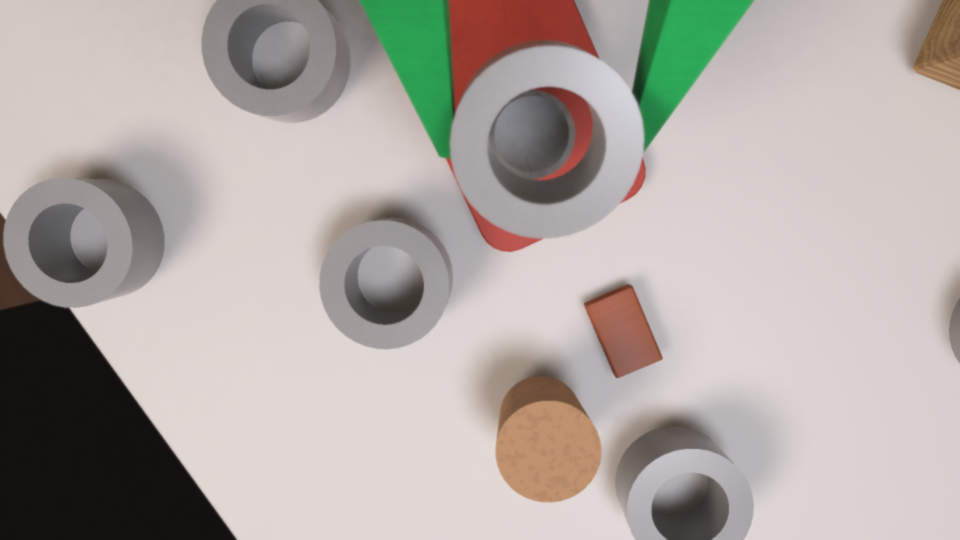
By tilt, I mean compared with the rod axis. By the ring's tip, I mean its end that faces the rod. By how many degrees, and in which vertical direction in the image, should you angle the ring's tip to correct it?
16° down

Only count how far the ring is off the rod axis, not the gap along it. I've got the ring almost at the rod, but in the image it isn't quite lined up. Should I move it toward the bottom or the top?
top

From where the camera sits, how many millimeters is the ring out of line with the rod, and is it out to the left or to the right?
0.8 mm, to the right

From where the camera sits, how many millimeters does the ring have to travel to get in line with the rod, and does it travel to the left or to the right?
0.8 mm, to the left

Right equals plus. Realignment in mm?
-0.8 mm
